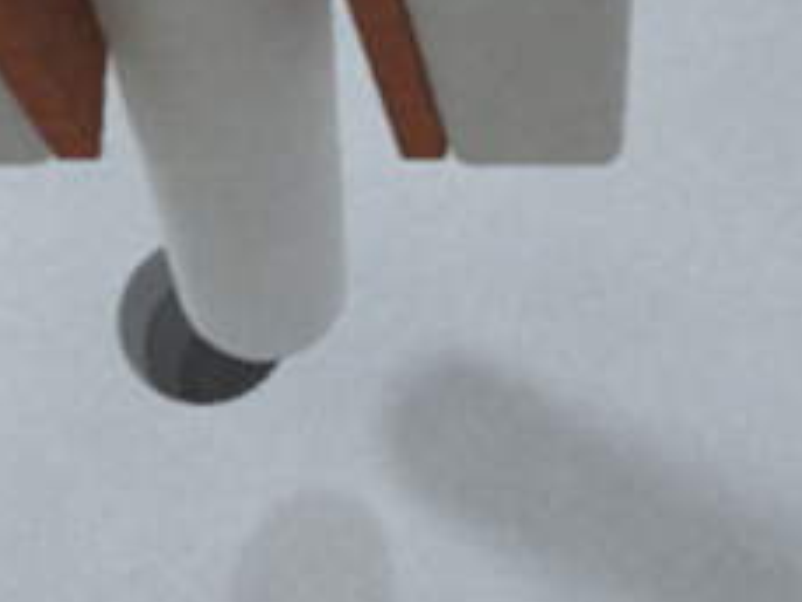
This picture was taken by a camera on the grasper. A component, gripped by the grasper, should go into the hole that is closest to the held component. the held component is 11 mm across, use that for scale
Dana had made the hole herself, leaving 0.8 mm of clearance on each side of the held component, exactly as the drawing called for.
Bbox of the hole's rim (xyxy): [116, 233, 292, 405]
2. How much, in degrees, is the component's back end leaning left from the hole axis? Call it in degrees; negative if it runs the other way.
-9
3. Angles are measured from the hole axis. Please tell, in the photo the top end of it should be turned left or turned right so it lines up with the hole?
left
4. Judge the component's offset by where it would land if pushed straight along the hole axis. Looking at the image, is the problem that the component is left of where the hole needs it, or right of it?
It's right of it.
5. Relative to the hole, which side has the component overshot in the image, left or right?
Right
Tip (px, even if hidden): [263, 283]
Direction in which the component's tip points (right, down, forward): [-0.15, 0.13, 0.98]
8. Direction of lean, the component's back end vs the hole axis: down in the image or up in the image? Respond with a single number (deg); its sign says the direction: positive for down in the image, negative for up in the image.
-1
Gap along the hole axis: 12.5 mm
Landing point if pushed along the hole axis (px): [299, 330]
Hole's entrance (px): [204, 319]
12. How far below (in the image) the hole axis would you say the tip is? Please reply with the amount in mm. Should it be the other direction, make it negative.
0.8
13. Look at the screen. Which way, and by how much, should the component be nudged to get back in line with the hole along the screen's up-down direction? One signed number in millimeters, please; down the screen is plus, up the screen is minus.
-0.8 mm
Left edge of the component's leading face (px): [192, 280]
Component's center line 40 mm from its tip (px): [225, 59]
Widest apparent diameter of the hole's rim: 177 px
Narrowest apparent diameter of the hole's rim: 170 px
